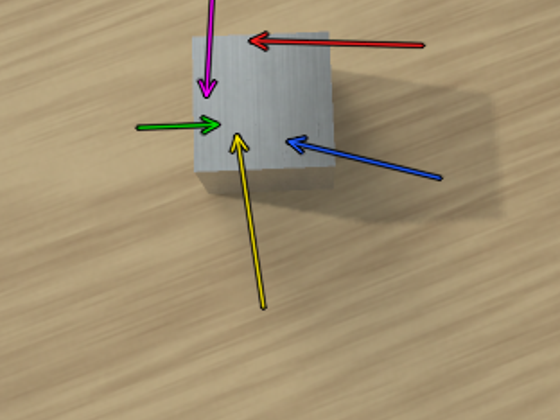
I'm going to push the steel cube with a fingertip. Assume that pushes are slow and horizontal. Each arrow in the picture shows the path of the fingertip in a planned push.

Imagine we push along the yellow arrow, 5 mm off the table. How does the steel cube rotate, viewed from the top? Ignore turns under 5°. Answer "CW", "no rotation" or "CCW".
CW
